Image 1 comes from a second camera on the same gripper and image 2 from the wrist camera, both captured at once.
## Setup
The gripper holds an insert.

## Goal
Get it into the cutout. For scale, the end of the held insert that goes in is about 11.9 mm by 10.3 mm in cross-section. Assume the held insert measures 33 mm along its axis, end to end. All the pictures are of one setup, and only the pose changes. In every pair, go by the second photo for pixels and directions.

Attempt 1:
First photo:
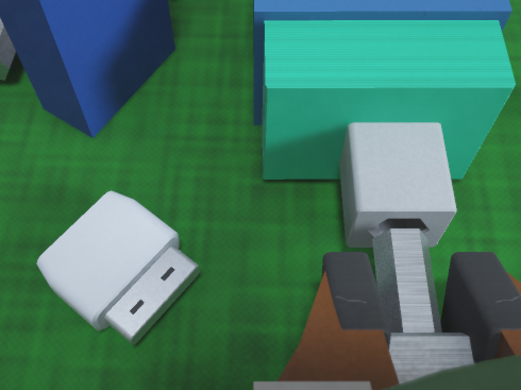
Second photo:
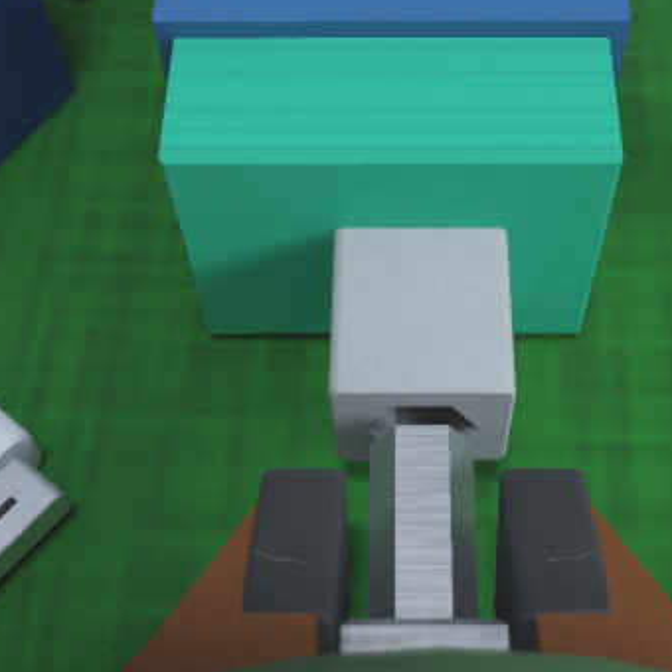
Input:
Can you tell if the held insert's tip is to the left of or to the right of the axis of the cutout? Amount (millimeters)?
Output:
0.0 mm
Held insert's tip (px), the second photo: (421, 444)
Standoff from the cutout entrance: 2.0 mm

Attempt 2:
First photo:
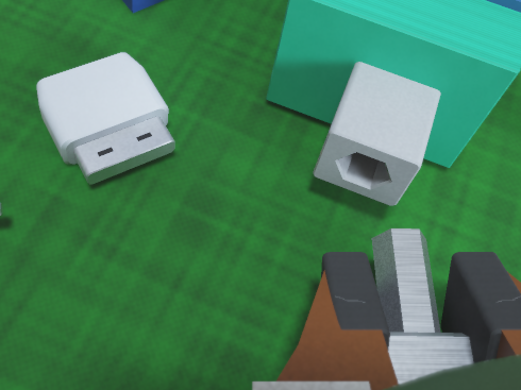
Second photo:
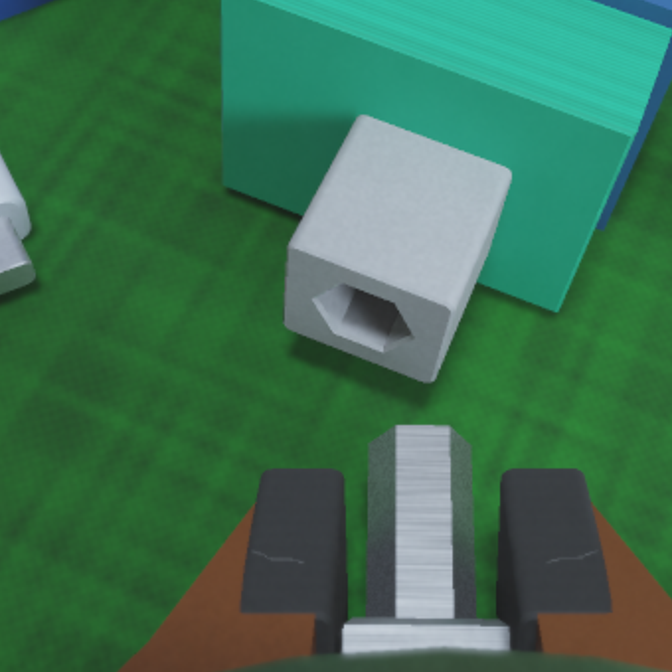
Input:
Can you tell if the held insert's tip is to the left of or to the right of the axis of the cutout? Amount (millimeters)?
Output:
Right, 12.2 mm
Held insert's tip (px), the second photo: (420, 444)
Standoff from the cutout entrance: 11.5 mm

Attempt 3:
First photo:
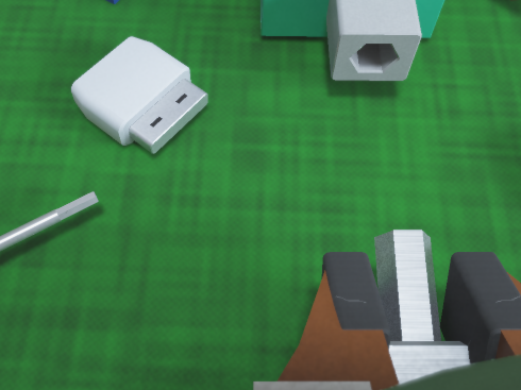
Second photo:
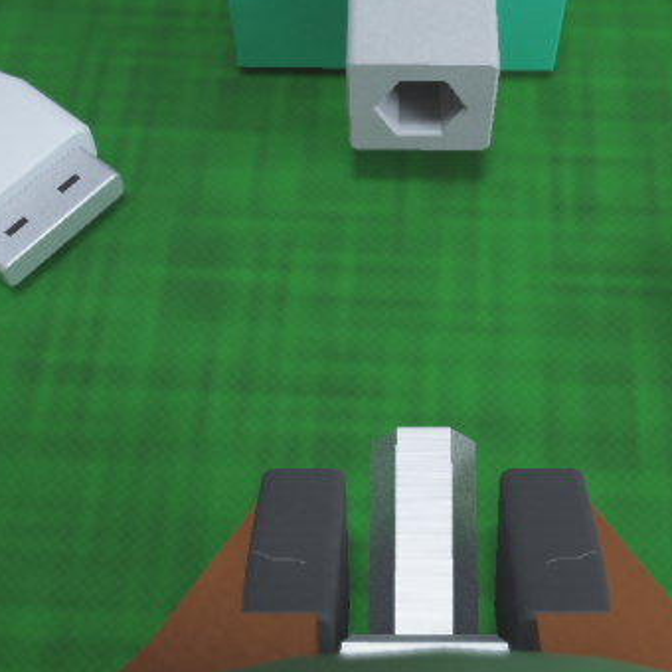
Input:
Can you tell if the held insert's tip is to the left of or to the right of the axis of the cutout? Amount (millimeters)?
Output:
Left, 0.1 mm
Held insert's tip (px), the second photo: (423, 441)
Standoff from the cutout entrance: 53.6 mm
